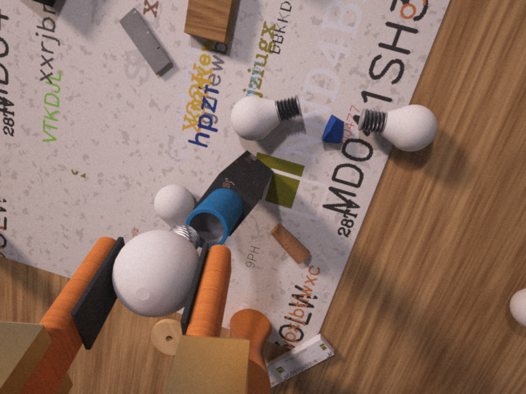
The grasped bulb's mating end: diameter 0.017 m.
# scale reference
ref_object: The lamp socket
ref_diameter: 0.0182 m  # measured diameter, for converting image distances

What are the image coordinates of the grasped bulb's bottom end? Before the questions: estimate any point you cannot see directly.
(183, 239)
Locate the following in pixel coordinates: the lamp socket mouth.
(206, 229)
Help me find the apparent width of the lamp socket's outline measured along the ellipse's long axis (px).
36
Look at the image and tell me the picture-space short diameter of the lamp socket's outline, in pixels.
32
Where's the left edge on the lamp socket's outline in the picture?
(189, 228)
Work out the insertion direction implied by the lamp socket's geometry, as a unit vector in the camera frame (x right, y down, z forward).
[0.14, -0.30, 0.95]
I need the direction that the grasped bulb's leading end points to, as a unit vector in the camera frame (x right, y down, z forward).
[0.02, -0.23, 0.97]
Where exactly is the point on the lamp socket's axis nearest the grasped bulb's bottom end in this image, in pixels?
(203, 232)
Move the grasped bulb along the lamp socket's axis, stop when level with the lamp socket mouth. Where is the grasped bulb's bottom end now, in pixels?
(186, 235)
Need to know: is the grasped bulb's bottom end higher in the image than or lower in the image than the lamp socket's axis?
lower
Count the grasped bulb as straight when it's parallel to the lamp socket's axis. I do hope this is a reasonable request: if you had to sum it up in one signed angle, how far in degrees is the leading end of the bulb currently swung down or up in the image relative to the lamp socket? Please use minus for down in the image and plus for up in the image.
-4°
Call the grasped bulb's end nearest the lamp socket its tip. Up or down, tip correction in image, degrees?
Up 4°
